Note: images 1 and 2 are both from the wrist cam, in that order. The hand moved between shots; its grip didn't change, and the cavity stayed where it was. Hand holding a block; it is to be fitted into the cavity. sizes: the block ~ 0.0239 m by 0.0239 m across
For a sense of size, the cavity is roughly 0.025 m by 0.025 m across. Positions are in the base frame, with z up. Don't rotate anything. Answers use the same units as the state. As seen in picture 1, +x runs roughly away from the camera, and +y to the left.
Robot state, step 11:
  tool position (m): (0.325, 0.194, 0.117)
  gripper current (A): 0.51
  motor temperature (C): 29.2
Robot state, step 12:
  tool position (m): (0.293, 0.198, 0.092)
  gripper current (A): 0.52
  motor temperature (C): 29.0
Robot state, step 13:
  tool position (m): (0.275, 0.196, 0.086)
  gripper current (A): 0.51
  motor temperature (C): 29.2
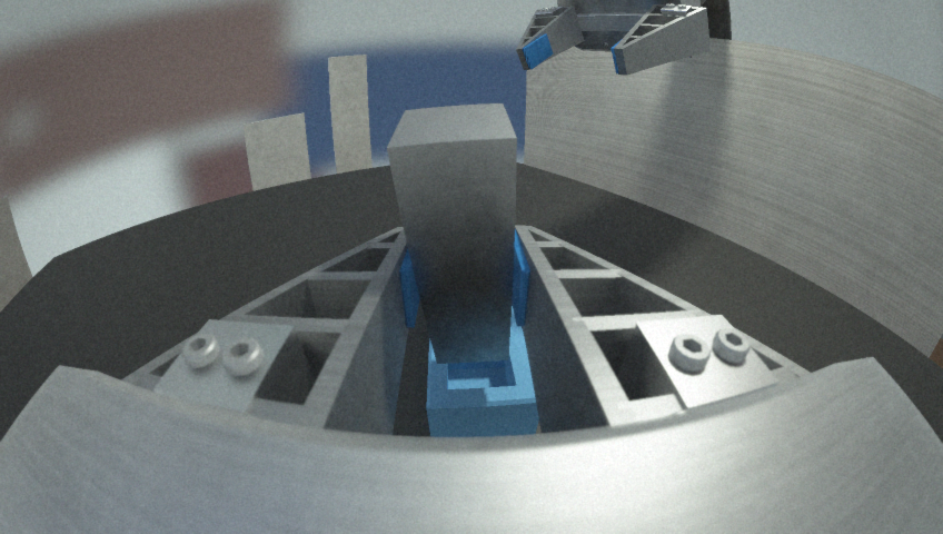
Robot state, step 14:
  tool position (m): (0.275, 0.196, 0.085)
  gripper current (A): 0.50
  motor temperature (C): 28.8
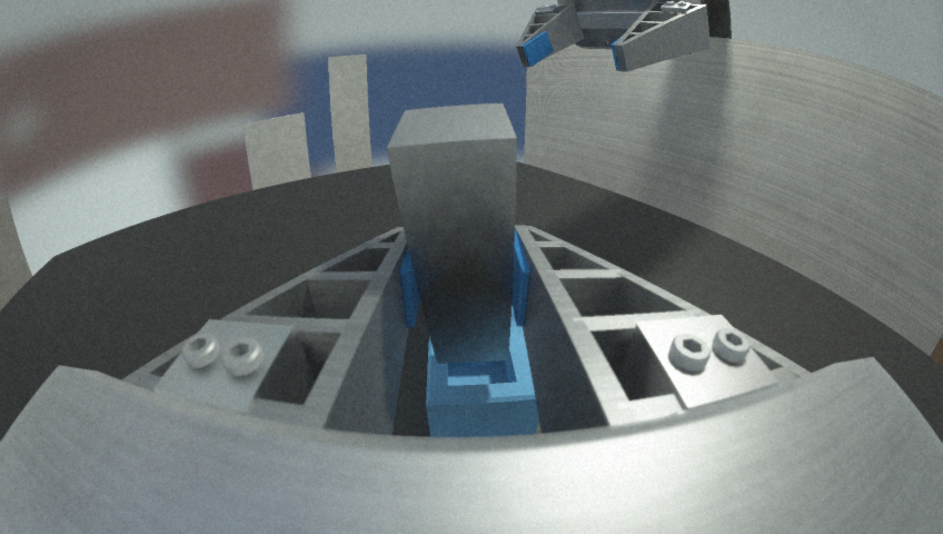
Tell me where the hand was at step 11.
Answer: (0.325, 0.194, 0.117)
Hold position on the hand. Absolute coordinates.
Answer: (0.275, 0.196, 0.085)
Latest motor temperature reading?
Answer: 28.8 C
